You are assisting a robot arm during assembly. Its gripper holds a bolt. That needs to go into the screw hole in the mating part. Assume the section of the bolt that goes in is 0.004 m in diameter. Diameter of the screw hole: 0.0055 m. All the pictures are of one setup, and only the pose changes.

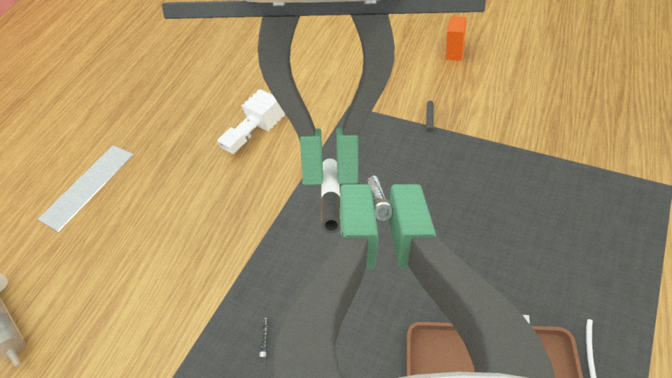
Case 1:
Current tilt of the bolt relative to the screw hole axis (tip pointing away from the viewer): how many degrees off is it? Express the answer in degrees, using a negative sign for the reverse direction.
12

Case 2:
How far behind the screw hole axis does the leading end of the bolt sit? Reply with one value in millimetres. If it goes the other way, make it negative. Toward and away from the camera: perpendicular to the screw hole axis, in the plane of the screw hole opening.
-25.8

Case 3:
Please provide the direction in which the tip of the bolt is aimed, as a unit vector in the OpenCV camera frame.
[-0.02, -0.31, 0.95]

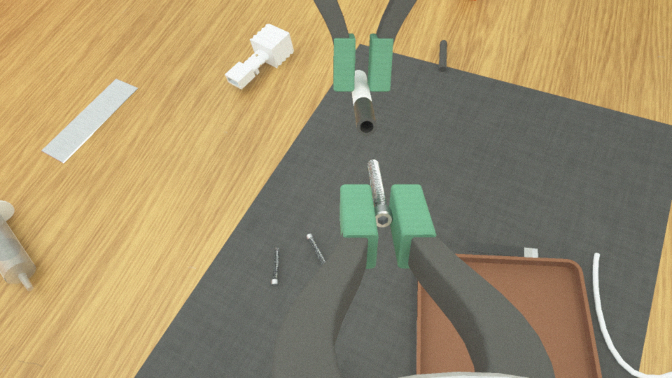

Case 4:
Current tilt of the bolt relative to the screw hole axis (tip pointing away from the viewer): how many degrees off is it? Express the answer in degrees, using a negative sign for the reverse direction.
0

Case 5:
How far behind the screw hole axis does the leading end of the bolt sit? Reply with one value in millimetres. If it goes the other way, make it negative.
0.0

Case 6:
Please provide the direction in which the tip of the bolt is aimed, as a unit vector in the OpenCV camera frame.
[-0.03, -0.57, 0.82]

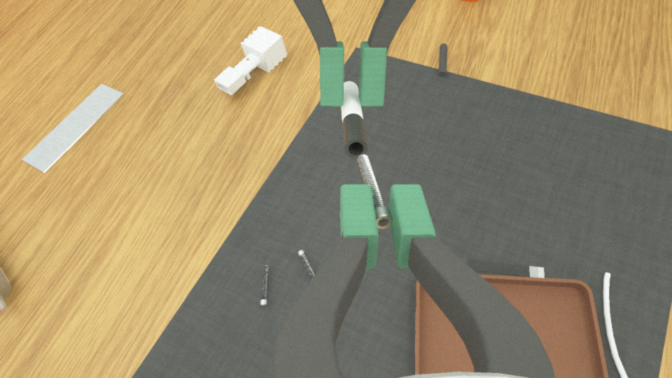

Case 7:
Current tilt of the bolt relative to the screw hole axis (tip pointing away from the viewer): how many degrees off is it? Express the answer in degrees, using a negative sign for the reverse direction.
-7

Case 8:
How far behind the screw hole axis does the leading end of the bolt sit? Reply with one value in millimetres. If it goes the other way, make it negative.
1.7

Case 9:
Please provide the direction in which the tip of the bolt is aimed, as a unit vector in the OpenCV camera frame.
[-0.15, -0.65, 0.74]

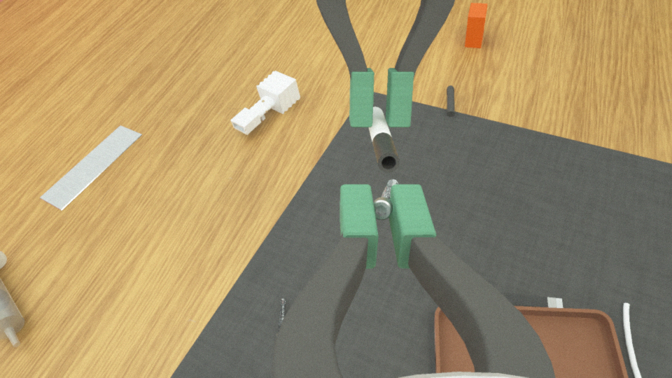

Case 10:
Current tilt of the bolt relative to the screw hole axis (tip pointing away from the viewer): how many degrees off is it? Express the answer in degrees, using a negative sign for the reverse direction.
17

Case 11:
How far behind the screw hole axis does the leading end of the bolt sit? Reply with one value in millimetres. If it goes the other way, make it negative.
3.8

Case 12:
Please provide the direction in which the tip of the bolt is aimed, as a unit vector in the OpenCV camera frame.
[0.22, -0.25, 0.94]

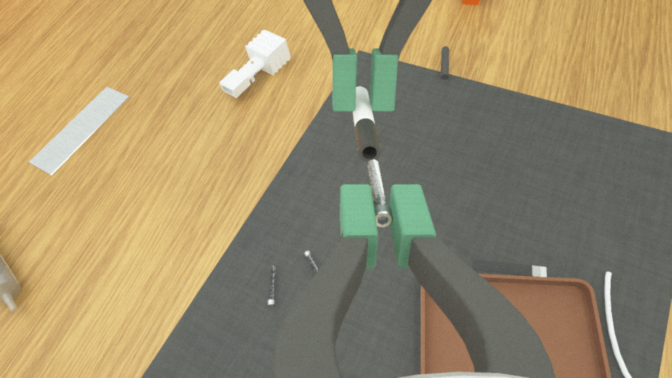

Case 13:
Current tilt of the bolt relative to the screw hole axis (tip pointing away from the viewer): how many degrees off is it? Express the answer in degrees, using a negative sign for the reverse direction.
0

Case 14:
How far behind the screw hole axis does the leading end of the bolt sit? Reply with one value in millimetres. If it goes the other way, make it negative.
-0.2

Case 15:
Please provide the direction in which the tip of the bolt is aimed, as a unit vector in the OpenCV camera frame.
[-0.03, -0.57, 0.82]

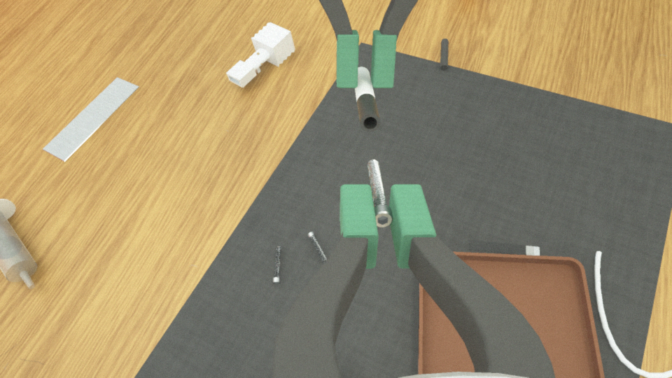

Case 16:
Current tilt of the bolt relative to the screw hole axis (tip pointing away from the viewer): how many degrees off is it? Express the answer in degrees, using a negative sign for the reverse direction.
0

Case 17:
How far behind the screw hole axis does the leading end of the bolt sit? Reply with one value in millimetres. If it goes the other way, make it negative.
1.0

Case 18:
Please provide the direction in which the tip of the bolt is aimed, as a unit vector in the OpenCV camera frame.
[-0.03, -0.57, 0.82]

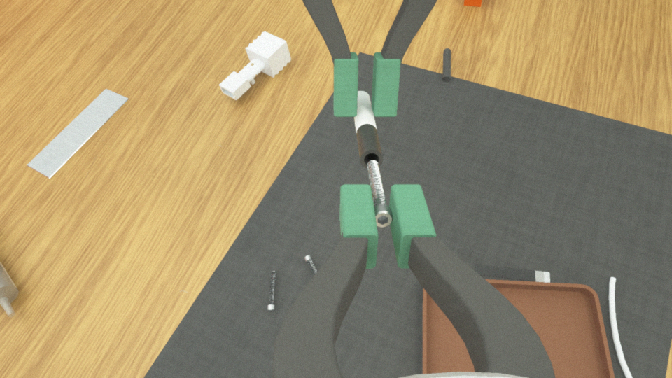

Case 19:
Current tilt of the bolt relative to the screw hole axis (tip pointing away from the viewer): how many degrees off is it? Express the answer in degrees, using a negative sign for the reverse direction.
0

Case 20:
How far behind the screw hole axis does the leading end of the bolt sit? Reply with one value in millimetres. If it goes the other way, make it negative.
-0.1

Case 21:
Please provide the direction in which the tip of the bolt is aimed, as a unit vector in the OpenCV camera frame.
[-0.03, -0.56, 0.83]

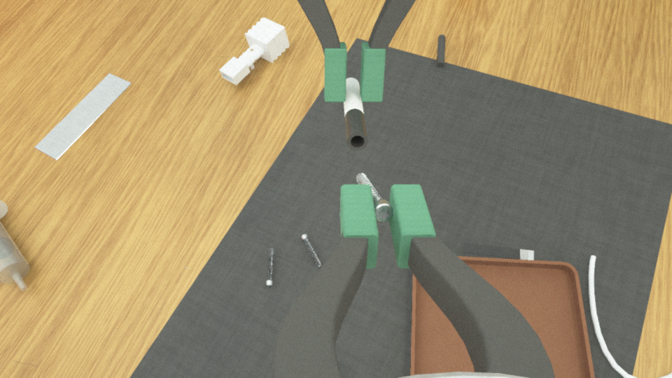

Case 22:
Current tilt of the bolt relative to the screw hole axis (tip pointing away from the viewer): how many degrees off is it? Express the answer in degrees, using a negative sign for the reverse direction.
15

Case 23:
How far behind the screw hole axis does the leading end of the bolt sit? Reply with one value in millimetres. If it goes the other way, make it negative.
1.8

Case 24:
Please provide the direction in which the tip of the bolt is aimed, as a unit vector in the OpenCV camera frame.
[-0.17, -0.35, 0.92]
